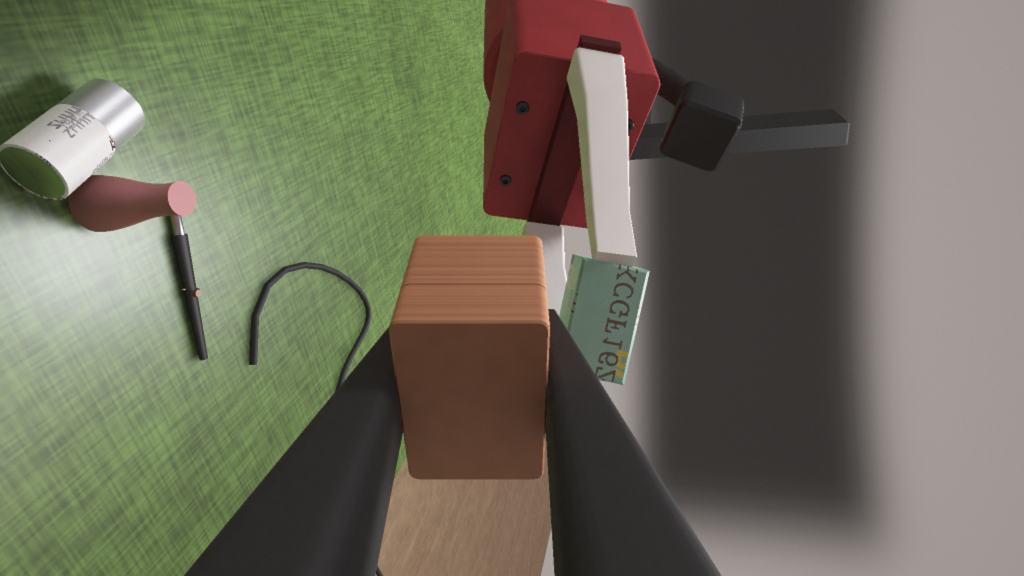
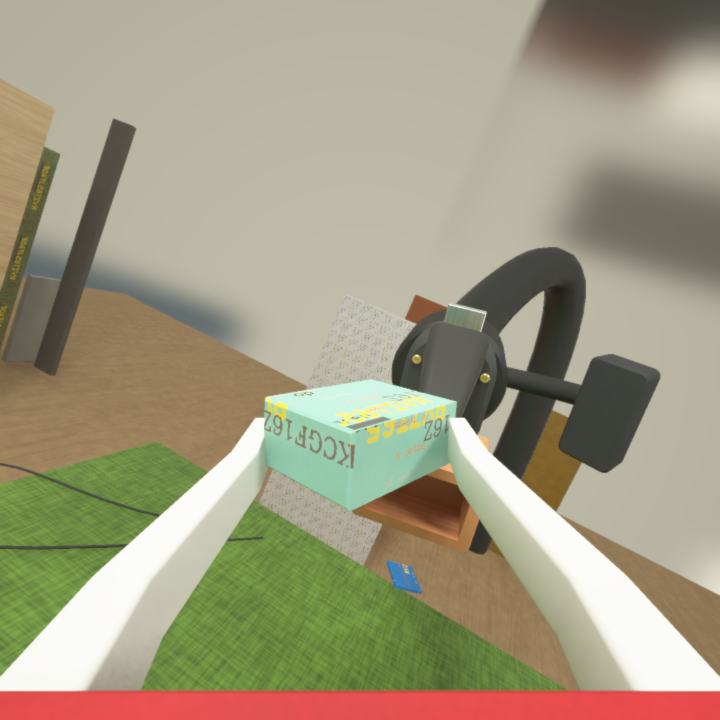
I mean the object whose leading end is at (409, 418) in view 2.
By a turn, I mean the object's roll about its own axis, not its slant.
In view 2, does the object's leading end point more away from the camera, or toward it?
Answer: away
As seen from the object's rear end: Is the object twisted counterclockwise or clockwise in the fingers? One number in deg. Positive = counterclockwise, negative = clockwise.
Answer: -6
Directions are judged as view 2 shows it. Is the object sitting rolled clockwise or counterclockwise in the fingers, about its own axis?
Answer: clockwise
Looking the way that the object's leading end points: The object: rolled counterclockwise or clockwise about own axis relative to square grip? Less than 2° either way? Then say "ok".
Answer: clockwise
